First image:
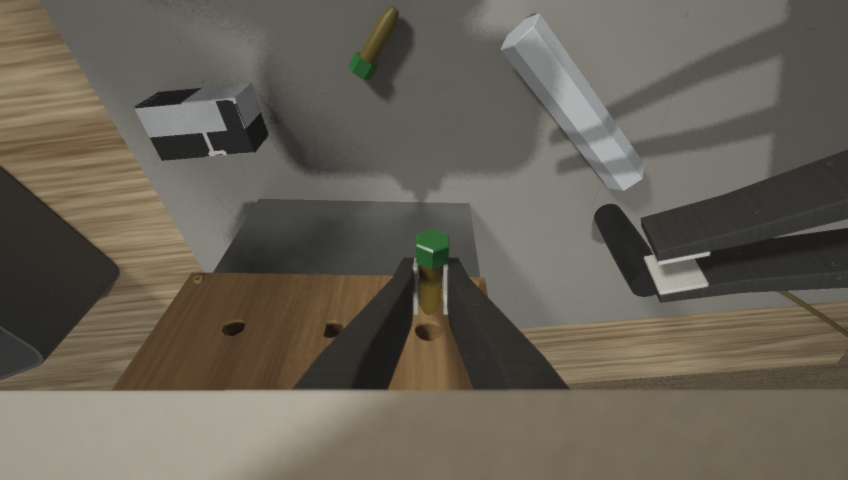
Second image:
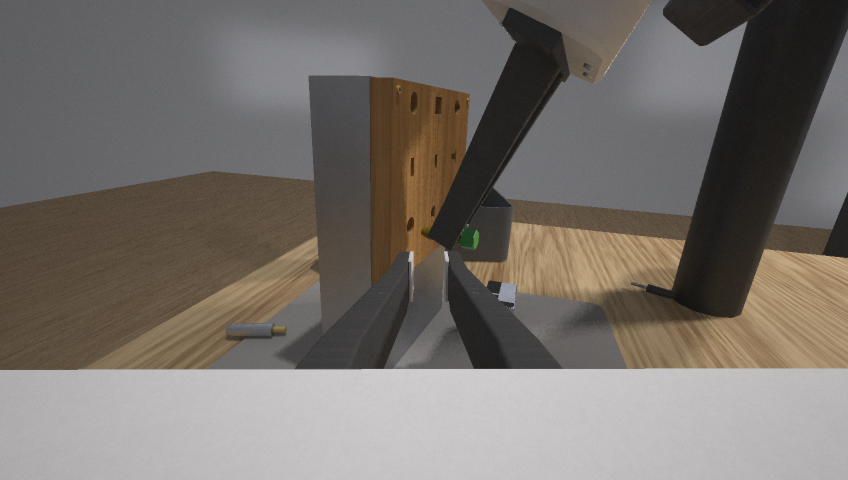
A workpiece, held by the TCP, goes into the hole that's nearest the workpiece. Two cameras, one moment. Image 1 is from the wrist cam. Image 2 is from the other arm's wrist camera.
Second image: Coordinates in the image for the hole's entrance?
[410, 225]
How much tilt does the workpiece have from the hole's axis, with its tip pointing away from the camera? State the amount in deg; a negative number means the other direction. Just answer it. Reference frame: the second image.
1
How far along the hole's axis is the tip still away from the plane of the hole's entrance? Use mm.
9 mm
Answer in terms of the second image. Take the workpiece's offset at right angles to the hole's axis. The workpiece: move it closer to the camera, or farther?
Closer
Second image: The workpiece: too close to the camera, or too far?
Too far
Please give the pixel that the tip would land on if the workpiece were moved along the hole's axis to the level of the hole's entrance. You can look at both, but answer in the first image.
[428, 325]
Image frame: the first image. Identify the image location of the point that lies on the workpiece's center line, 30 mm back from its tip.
[432, 253]
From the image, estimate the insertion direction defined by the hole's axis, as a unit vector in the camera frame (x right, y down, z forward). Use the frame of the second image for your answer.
[-0.92, -0.16, 0.36]
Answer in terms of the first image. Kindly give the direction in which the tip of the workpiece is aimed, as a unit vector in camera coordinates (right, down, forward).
[-0.04, 0.79, 0.61]
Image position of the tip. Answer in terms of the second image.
[422, 231]
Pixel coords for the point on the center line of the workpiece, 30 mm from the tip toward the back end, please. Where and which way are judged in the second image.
[466, 238]
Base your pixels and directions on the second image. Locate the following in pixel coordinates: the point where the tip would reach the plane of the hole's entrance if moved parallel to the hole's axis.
[410, 229]
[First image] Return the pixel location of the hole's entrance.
[428, 330]
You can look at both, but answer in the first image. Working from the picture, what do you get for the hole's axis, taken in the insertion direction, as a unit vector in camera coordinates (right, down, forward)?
[-0.03, 0.80, 0.60]
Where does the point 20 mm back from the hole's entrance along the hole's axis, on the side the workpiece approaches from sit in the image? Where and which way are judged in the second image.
[439, 230]
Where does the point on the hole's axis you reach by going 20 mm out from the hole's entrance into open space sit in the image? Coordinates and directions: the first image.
[429, 295]
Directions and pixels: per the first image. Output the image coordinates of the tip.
[428, 310]
